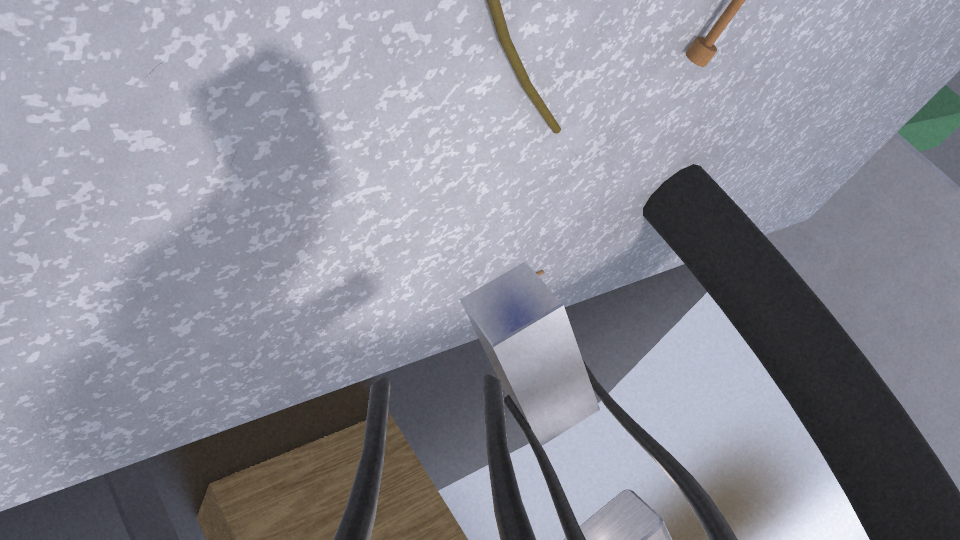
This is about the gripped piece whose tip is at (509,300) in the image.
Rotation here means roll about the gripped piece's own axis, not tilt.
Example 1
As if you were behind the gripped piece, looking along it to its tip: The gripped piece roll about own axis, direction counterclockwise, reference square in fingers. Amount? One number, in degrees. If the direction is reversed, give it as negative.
5
